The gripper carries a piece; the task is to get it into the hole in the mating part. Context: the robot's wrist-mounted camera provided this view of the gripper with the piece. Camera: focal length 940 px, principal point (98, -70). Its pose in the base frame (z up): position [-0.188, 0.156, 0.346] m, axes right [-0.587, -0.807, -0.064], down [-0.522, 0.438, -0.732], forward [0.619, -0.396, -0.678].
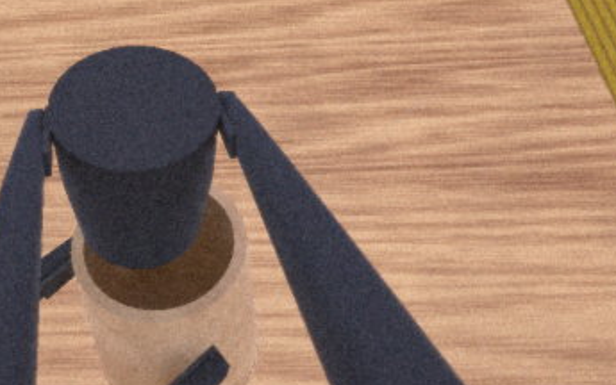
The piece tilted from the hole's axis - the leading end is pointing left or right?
Left
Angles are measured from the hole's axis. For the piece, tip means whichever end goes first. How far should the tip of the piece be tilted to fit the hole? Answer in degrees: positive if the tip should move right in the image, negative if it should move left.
+5°
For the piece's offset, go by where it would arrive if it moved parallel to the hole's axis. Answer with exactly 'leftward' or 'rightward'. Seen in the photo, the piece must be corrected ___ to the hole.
rightward
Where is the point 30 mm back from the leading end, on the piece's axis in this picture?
(133, 112)
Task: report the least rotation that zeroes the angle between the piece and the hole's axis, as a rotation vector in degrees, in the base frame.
[-4, 3, 1]
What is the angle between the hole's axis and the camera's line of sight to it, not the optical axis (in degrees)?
37 degrees
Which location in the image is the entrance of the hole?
(158, 241)
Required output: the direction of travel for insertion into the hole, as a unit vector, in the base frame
[-0.16, 0.00, -0.99]
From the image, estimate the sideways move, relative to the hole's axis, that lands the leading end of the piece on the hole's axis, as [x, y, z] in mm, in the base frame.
[-6.0, 0.4, 1.0]
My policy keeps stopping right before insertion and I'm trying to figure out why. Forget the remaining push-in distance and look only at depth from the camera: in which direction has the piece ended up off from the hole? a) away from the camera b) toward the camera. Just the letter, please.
a
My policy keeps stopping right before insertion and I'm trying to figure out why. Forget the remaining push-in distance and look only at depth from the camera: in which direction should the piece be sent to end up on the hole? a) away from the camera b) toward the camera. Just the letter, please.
b
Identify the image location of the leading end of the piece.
(140, 216)
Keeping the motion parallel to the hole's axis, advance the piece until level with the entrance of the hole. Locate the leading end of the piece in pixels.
(141, 221)
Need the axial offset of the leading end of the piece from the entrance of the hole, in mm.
1 mm
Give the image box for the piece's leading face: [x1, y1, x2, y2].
[80, 169, 200, 269]
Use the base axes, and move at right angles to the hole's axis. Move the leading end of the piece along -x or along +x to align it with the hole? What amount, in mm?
-x, 6 mm
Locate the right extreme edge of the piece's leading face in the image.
(199, 208)
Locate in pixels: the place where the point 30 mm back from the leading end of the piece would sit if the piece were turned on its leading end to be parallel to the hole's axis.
(118, 113)
